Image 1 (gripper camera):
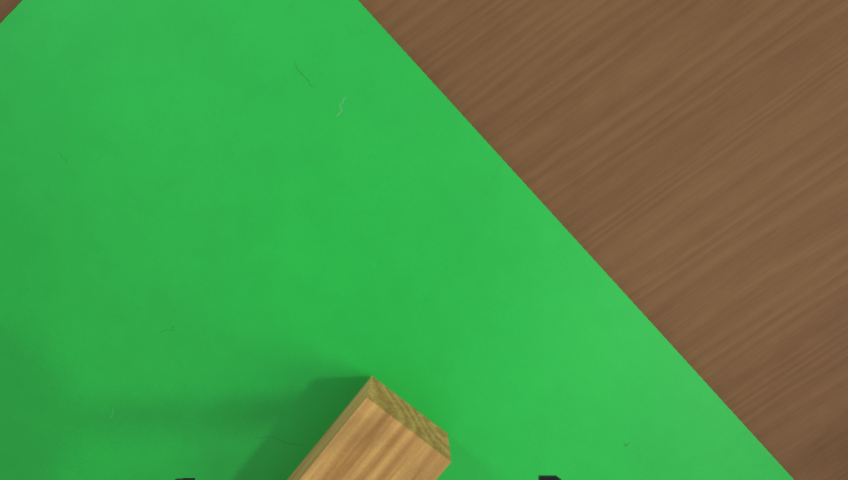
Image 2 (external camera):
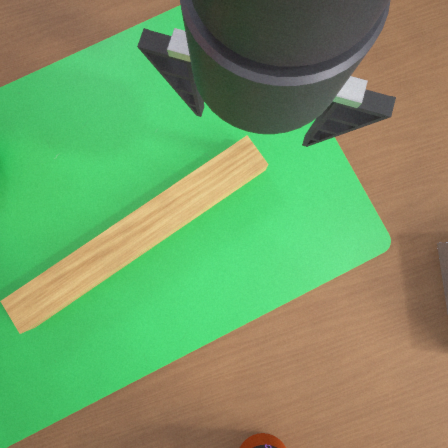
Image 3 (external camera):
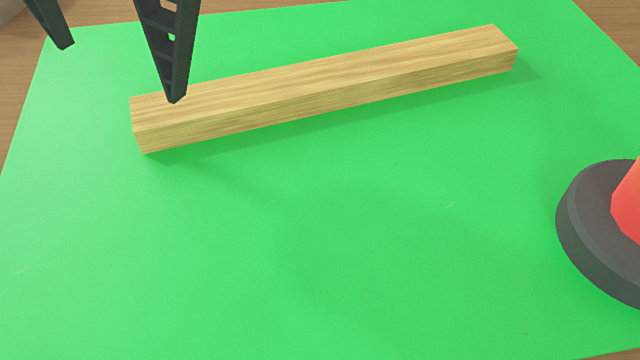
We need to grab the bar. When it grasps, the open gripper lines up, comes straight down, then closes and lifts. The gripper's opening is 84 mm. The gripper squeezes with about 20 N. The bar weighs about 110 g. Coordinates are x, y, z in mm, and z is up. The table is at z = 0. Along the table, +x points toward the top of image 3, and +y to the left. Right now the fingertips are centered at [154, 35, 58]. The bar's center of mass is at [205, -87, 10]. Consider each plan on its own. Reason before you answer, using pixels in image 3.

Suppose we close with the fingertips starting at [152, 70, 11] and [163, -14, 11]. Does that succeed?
Open fingertips: [86, 133] and [220, 122]
Their height above the table: 11 mm
Way in: a finger hits the bar at [225, 108].
Answer: No.

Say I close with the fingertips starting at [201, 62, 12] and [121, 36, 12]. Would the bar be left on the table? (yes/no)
Open fingertips: [119, 84] and [126, 170]
Their height above the table: 12 mm
Way in: clear.
Between the pads: nothing. They close 3 mm to the side of it.
Answer: yes

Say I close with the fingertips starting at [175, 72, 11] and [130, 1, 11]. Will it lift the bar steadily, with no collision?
Open fingertips: [93, 110] and [188, 160]
Their height above the table: 11 mm
Way in: clear.
The fingers overlap it by 8 mm from their tips.
They meet a corner or a slope.
That's too steep for friction to hold.
Answer: No

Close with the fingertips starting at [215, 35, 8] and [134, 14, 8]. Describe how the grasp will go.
Open fingertips: [163, 76] and [170, 159]
Their height above the table: 8 mm
Way in: clear.
The fingers overlap it by 12 mm from their tips.
Width at the pads: 34 mm
Once gripped, the pads press on it head-on.
Weight: about 110 g
Center of mass: [333, 82], 116 mm horizontally from the middle of where it's gripped
The pads can hold that.
Answer: It's held firmly, and lifts cleanly.

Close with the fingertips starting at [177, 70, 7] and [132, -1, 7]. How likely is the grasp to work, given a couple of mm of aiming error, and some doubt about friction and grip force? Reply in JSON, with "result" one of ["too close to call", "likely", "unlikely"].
Open fingertips: [99, 112] and [193, 162]
Their height above the table: 7 mm
Way in: clear.
The fingers overlap it by 12 mm from their tips.
They meet a corner or a slope.
That's too steep for friction to hold.
Answer: {"result": "unlikely"}
